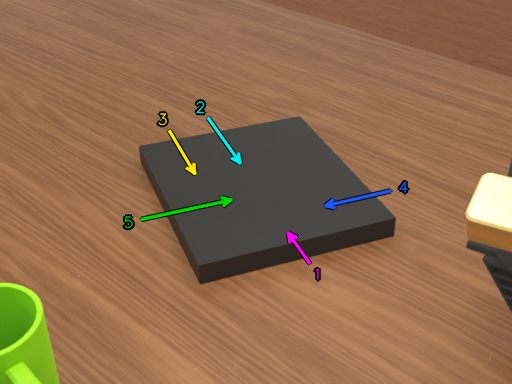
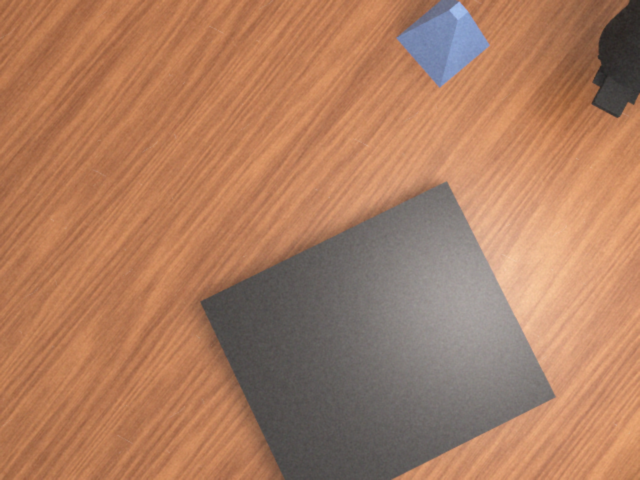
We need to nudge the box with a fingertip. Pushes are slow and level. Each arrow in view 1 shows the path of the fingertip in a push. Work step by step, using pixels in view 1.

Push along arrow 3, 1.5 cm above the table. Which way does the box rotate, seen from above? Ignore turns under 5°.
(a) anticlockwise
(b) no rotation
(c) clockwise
Center of mass: (257, 187)
Path: (169, 131) to (194, 173)
Looking along the push, its line passes 5.2 cm right of the center of mass.
Pushing on the right turns it counterclockwise.
Answer: a
